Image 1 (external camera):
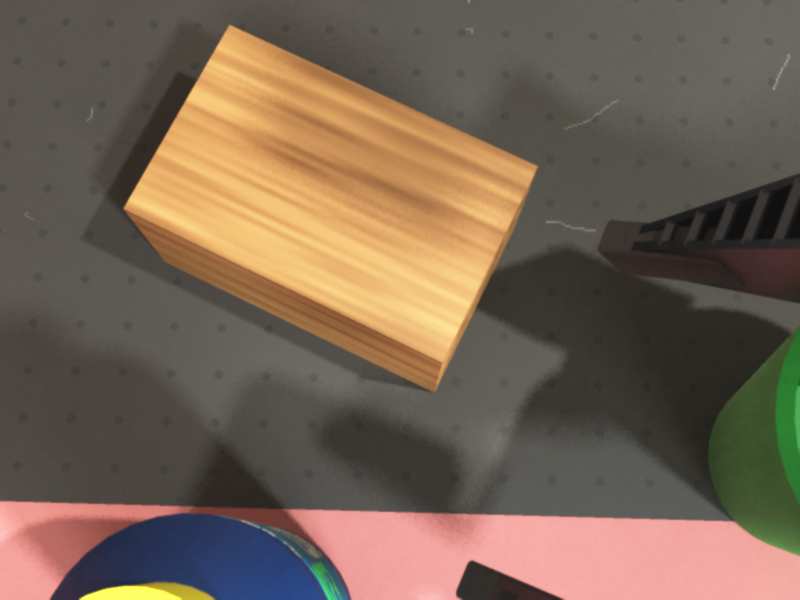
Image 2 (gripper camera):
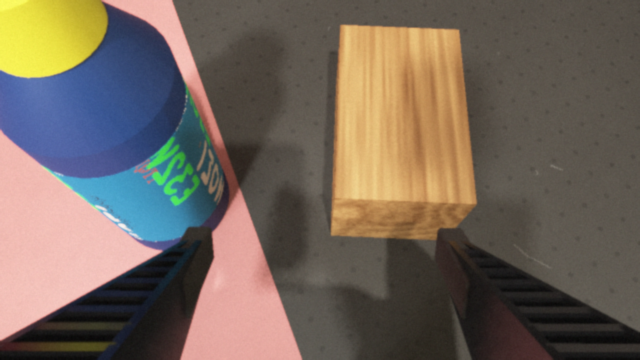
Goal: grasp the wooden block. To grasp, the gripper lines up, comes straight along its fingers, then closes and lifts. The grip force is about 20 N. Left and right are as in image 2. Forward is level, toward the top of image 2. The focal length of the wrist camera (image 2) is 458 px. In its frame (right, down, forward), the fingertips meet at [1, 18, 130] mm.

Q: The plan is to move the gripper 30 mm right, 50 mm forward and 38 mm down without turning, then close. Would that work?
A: Yes.

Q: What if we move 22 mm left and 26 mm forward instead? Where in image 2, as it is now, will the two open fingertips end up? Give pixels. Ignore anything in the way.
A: [150, 161] and [356, 162]

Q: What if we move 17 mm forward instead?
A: [218, 188] and [429, 189]
